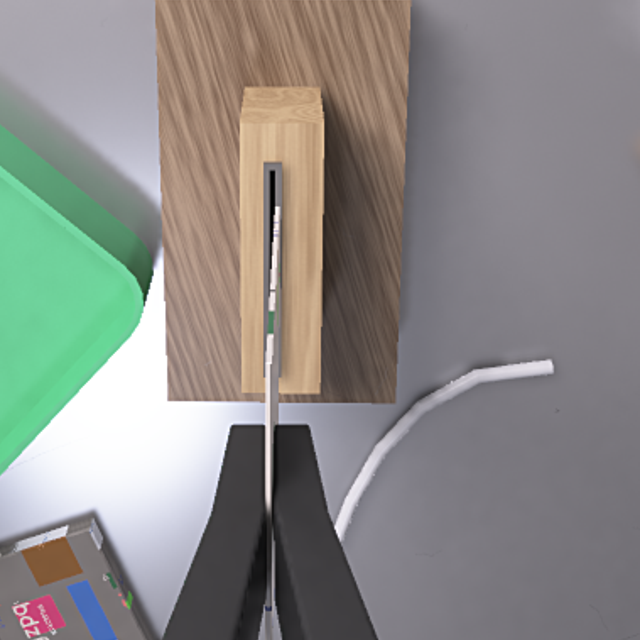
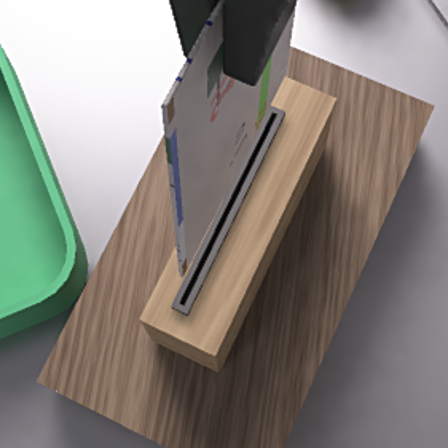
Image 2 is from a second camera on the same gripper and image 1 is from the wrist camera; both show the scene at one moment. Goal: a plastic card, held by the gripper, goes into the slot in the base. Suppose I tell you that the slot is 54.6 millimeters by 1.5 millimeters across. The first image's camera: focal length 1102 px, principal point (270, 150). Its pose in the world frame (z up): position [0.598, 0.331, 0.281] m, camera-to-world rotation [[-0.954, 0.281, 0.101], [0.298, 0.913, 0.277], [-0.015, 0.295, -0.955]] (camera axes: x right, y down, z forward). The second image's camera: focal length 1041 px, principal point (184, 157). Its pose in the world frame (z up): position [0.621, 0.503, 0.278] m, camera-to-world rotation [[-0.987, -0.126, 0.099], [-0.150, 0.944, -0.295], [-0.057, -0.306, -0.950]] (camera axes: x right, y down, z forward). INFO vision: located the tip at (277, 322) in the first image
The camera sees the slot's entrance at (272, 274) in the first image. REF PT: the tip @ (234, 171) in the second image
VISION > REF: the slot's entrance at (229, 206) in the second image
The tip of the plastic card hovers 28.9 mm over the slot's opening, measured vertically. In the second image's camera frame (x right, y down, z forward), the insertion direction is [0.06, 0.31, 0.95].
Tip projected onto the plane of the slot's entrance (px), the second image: (236, 205)
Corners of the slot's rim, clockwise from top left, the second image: (271, 114), (276, 117), (185, 302), (180, 300)
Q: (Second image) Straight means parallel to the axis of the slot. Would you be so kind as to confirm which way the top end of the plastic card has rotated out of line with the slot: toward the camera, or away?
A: Away
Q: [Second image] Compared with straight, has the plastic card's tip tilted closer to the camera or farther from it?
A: Closer to the camera.
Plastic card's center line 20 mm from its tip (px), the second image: (236, 135)
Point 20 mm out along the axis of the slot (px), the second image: (228, 183)
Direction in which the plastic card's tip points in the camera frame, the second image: [0.02, 0.38, 0.92]
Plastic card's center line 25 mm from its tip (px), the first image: (275, 367)
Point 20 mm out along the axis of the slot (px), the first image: (271, 308)
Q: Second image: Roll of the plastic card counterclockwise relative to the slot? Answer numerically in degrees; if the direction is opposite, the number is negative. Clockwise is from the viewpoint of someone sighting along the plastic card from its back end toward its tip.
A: 0
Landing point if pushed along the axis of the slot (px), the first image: (278, 270)
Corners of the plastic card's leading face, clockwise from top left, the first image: (275, 212), (279, 212), (278, 427), (274, 427)
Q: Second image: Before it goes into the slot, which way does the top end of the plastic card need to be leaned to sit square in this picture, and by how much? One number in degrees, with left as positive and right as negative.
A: 2°
